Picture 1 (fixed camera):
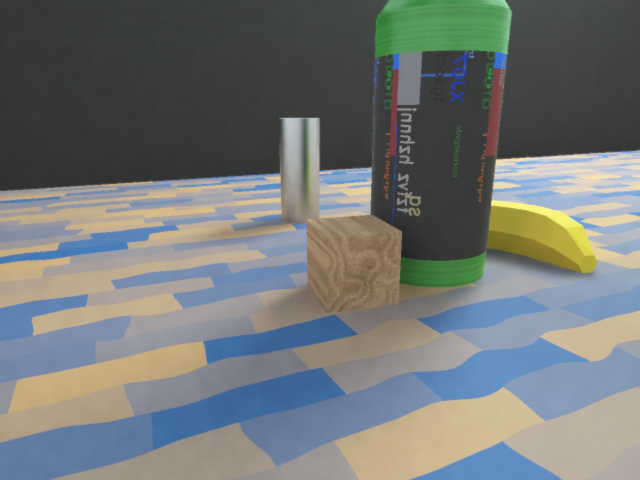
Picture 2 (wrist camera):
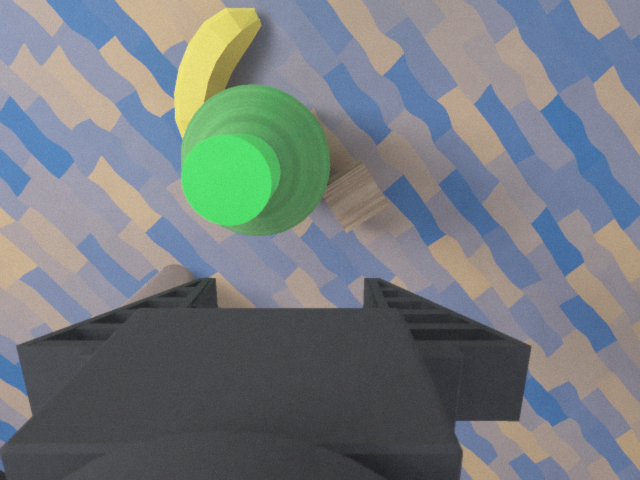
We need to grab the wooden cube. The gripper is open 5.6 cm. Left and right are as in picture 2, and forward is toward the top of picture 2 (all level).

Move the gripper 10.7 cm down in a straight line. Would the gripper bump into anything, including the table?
Yes
